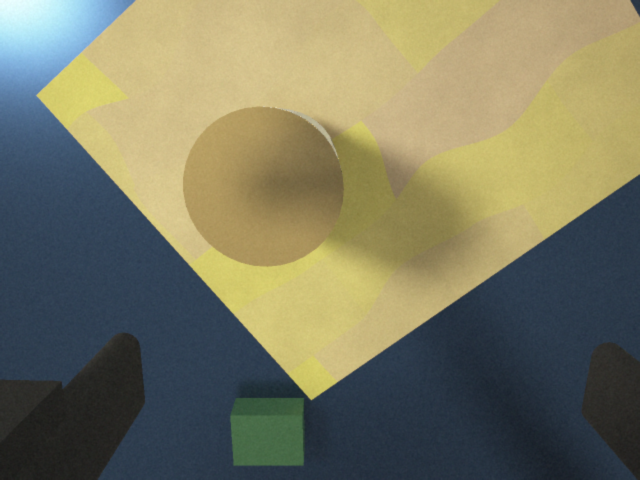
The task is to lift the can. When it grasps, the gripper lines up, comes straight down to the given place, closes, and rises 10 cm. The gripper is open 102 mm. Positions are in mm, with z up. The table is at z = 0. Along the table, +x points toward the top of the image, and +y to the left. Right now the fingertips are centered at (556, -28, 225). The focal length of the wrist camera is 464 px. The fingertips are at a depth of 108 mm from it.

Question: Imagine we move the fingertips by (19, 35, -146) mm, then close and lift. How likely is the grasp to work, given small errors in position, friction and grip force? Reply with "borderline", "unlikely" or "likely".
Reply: likely

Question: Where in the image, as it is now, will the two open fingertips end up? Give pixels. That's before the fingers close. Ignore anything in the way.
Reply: (180, 190) and (373, 193)

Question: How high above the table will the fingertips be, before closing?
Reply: 79 mm

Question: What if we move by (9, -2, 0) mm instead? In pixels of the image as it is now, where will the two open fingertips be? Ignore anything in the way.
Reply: (149, 336) and (596, 345)

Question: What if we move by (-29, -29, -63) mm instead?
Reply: (291, 351) and (560, 356)

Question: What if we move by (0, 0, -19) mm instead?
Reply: (171, 332) and (544, 339)

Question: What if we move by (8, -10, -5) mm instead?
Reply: (193, 329) and (619, 338)
